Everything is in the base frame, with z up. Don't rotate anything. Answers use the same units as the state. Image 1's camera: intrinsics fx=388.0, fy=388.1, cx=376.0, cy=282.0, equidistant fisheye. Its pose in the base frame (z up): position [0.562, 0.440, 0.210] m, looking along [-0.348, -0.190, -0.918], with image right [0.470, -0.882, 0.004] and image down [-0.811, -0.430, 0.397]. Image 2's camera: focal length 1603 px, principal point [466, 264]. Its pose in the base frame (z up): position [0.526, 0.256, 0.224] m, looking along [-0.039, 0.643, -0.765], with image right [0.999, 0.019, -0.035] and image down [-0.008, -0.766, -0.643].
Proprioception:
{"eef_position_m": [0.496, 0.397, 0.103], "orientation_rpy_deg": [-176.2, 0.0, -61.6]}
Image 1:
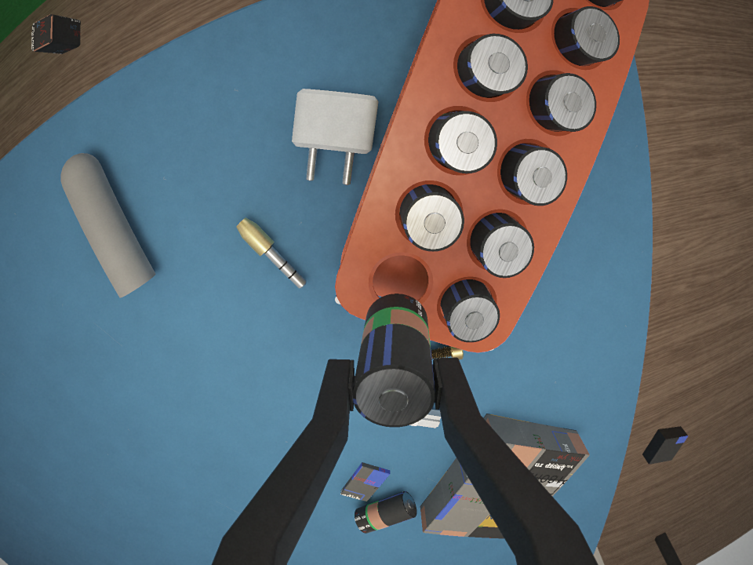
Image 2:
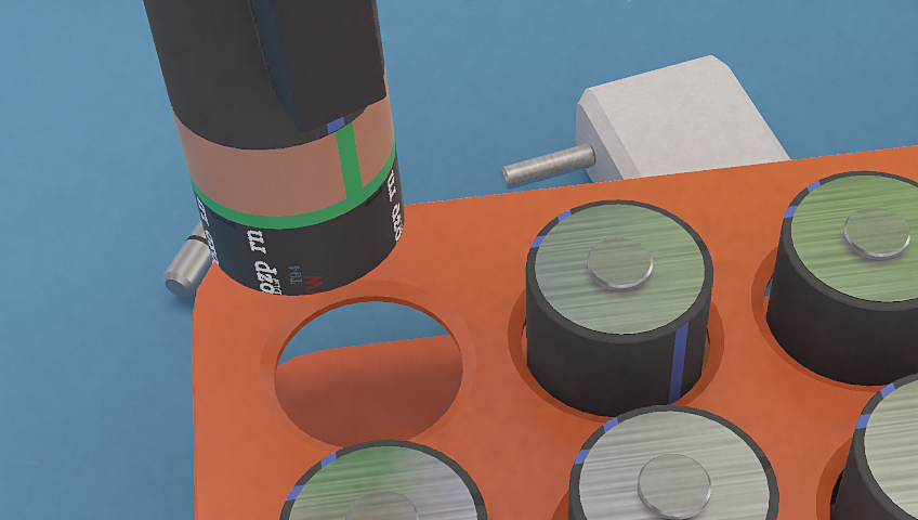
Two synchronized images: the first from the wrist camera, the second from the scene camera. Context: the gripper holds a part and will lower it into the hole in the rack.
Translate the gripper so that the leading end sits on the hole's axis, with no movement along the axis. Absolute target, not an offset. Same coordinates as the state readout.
[0.502, 0.396, 0.103]

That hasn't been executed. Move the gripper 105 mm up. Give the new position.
[0.496, 0.397, 0.208]
